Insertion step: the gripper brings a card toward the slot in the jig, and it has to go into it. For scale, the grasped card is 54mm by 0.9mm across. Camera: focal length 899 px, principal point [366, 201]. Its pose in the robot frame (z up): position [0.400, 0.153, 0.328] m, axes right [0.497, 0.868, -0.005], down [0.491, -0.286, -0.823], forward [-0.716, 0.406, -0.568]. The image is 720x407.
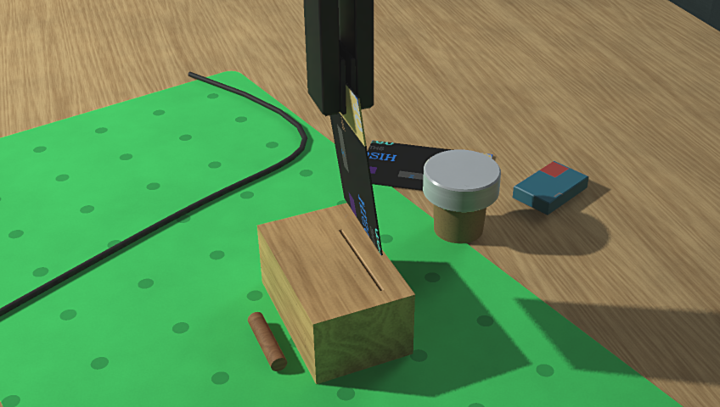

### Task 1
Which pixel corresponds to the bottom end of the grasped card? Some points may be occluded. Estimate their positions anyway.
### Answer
[362, 225]
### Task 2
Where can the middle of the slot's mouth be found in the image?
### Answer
[360, 258]
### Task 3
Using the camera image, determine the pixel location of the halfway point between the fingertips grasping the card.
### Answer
[340, 102]
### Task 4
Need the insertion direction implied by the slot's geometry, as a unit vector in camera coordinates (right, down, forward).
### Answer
[0.01, 0.82, 0.57]
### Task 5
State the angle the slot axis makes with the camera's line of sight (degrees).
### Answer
52
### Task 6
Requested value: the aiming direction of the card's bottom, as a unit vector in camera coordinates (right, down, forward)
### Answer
[0.13, 0.81, 0.58]
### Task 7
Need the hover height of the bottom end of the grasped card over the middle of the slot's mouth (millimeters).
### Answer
22.7
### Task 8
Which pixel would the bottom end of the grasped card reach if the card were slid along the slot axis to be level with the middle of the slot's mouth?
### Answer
[363, 261]
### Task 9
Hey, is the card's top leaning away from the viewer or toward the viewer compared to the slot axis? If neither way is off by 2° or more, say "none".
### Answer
none
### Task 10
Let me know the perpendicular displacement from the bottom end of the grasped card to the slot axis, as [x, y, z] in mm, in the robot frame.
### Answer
[-2.6, -0.3, 0.0]
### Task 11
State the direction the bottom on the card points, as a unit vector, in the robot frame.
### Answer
[0.05, 0.11, -0.99]
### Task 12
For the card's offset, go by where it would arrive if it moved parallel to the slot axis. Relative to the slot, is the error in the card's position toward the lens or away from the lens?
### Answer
Toward the lens
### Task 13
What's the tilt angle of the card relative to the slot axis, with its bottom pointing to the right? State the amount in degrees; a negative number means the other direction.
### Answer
7
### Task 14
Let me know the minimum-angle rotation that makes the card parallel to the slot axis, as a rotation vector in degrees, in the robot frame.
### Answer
[-6, 3, 0]
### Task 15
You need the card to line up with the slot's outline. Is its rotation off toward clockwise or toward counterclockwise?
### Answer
It's off toward clockwise.
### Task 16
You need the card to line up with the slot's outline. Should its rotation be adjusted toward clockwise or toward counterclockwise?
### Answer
It should be adjusted toward counterclockwise.
